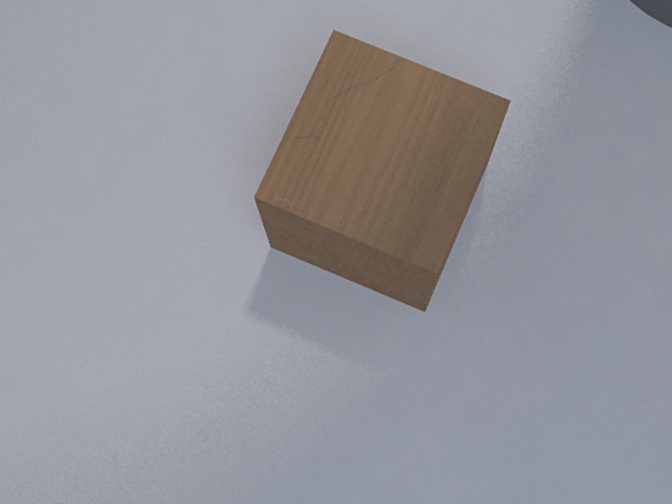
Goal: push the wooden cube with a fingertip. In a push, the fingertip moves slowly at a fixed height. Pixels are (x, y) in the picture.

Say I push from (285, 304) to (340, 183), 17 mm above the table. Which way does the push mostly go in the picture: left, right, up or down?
up

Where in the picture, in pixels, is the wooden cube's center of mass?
(381, 179)

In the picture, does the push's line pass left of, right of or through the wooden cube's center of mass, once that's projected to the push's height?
Left of it

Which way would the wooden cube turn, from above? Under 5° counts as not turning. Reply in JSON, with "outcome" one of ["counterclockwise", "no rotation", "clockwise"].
{"outcome": "clockwise"}
